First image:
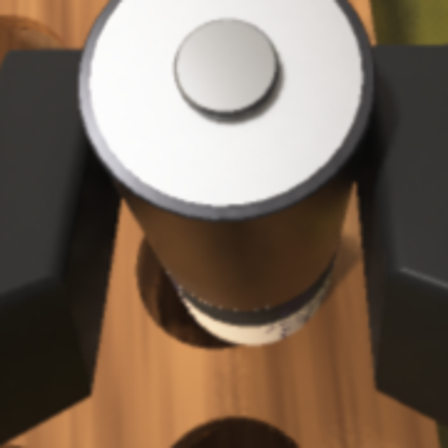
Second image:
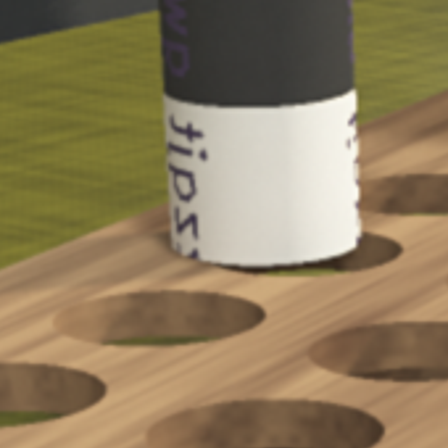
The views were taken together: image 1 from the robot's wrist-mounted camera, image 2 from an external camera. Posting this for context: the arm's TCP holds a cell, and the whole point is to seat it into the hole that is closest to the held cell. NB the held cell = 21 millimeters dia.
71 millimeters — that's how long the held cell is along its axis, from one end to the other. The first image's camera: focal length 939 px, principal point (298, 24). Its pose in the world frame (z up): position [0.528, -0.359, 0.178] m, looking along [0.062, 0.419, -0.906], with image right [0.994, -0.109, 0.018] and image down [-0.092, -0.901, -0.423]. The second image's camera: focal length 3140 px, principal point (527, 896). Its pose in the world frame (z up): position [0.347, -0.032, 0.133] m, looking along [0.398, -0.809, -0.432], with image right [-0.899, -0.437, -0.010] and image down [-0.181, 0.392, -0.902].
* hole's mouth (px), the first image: (216, 264)
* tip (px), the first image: (254, 264)
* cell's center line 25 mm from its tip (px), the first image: (248, 222)
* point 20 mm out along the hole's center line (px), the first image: (206, 232)
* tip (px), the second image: (266, 244)
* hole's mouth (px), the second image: (303, 251)
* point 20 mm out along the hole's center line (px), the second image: (296, 69)
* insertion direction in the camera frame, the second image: [0.01, 0.90, 0.43]
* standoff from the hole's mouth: 0 mm
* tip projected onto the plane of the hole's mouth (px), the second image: (266, 246)
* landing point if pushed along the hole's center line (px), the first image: (254, 264)
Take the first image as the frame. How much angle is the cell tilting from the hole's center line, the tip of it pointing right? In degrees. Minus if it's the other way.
0.1
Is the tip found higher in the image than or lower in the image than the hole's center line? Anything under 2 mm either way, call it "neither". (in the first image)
neither
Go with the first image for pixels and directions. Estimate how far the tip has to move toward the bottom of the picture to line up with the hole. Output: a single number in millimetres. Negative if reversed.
0
